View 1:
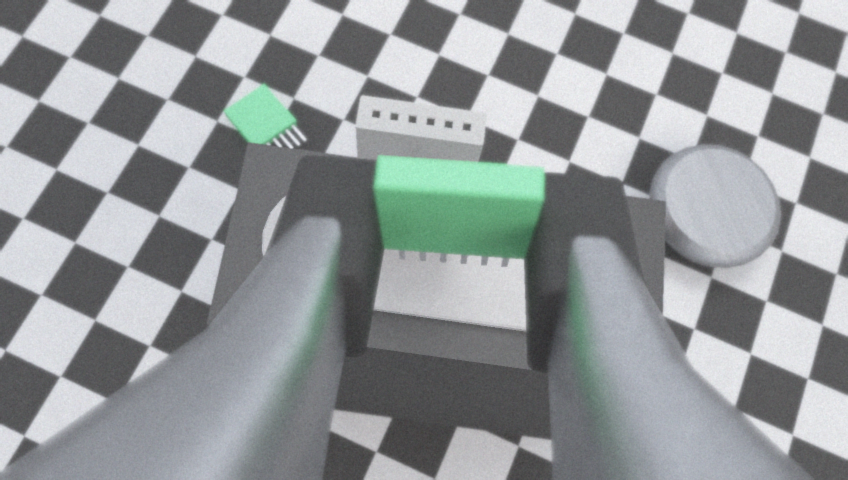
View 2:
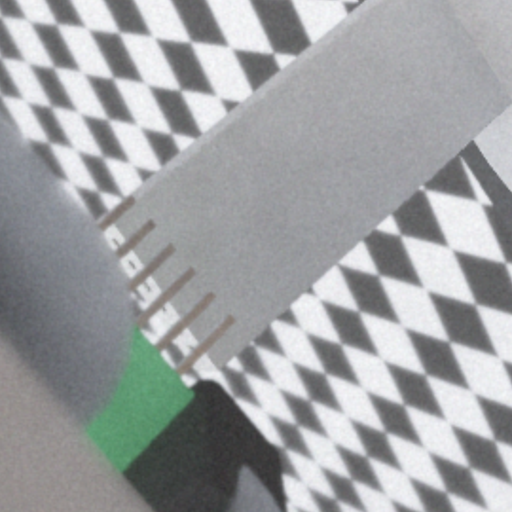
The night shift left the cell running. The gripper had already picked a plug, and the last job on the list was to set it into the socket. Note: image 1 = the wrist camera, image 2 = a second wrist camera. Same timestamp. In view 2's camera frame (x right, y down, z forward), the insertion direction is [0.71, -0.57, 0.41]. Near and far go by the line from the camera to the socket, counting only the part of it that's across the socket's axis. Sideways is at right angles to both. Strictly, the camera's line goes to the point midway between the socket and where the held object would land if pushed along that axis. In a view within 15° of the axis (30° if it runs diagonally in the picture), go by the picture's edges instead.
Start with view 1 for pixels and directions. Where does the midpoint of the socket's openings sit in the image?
[421, 120]
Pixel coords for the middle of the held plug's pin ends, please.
[453, 260]
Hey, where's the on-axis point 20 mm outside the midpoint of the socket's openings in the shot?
[430, 36]
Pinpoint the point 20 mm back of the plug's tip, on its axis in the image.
[458, 195]
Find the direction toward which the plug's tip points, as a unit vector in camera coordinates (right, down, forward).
[0.01, 0.35, 0.94]
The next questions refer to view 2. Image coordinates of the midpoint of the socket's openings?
[154, 298]
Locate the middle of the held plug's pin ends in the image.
[181, 258]
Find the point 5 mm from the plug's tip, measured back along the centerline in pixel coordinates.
[139, 300]
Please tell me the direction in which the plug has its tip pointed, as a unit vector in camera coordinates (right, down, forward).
[0.67, -0.62, 0.40]
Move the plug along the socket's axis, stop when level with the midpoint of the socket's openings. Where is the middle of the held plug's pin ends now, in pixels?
[214, 230]
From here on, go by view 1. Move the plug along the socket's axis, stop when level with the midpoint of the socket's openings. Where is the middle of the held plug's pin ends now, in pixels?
[450, 269]
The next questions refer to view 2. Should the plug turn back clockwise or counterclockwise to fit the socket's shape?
clockwise
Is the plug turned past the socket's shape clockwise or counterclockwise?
counterclockwise
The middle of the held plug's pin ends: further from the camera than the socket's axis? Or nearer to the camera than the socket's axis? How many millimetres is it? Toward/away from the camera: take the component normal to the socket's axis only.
nearer, 21.9 mm
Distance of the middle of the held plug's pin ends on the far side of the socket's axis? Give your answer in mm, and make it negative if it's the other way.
-21.9
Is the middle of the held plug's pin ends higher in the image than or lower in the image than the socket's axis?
higher
